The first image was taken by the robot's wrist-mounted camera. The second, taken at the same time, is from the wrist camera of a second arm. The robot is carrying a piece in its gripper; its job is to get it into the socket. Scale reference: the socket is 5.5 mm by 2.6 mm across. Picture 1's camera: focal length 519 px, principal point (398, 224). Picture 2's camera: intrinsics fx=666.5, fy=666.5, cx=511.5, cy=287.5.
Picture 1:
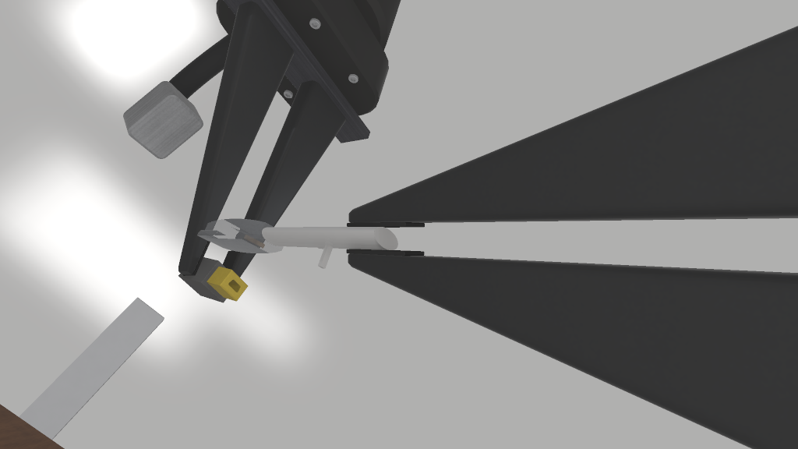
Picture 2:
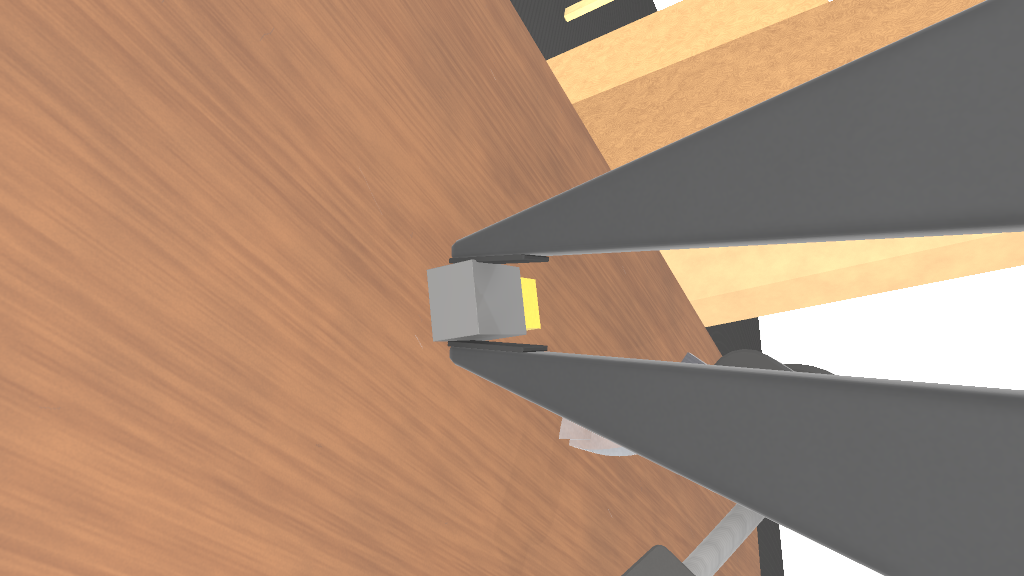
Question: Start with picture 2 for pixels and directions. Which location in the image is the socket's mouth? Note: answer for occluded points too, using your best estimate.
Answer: (524, 306)

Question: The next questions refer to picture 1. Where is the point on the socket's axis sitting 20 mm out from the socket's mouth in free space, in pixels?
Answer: (270, 295)

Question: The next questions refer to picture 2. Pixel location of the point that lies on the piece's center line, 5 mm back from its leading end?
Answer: (576, 428)

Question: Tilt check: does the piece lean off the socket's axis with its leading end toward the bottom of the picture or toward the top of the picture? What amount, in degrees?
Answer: Up, 7 degrees

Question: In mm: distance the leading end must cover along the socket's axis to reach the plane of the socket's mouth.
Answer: 5.6 mm

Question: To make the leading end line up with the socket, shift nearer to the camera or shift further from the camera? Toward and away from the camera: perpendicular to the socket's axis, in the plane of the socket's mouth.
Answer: Further

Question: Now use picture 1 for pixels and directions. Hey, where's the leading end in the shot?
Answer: (204, 235)

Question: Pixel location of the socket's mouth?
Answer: (235, 285)

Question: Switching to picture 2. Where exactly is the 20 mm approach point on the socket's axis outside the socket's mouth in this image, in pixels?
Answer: (569, 309)

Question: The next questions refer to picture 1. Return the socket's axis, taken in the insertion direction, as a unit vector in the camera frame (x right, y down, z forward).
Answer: [-0.79, -0.09, 0.61]

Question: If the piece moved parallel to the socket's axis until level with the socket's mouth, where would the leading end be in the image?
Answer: (194, 233)

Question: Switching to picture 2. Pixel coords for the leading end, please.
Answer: (564, 428)

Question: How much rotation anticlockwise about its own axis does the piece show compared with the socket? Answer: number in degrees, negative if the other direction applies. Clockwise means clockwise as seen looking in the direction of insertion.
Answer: 16

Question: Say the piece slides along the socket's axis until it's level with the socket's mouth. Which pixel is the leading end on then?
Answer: (551, 431)

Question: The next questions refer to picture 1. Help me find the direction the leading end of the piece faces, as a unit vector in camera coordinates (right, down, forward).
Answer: [-0.74, 0.01, 0.67]
